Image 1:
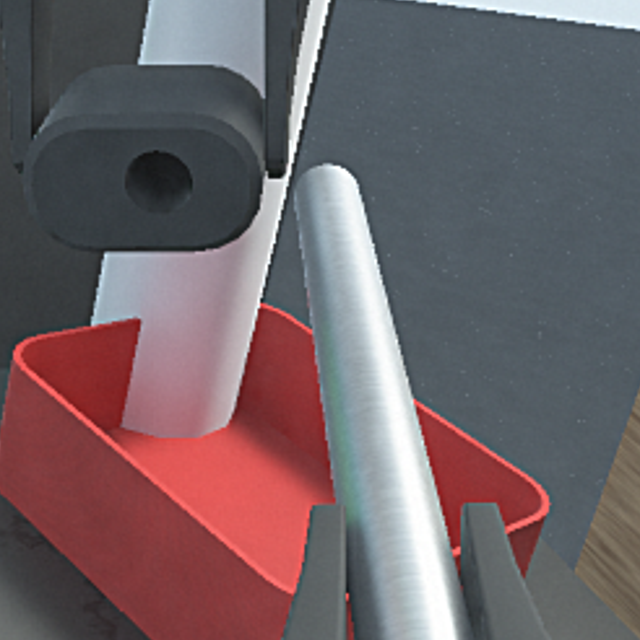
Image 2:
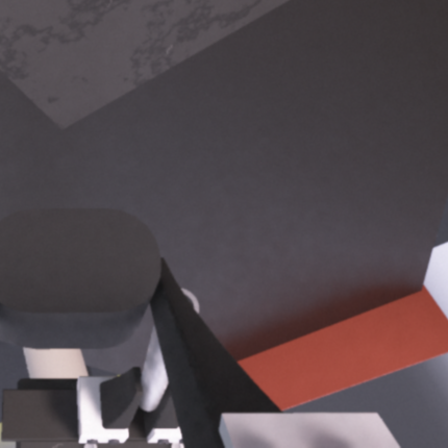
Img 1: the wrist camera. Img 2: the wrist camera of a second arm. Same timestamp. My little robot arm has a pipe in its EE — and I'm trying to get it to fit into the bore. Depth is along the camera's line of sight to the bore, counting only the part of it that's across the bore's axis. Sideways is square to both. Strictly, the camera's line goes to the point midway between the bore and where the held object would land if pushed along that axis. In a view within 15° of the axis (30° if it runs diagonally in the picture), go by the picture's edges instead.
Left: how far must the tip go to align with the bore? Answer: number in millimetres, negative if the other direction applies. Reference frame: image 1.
20.3
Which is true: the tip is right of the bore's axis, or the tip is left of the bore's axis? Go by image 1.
right
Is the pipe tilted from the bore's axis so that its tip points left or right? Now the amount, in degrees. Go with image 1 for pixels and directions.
5 degrees left
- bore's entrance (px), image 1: [158, 182]
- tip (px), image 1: [326, 195]
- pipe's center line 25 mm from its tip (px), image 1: [343, 282]
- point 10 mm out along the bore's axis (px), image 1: [147, 213]
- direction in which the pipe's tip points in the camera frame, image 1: [-0.10, -0.38, 0.92]
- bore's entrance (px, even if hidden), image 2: [78, 307]
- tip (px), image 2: [179, 306]
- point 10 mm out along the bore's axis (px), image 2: [76, 322]
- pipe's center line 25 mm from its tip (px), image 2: [167, 340]
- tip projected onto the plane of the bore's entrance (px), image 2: [181, 302]
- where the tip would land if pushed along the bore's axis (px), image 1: [326, 187]
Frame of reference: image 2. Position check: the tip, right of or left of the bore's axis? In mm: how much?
18.4 mm right
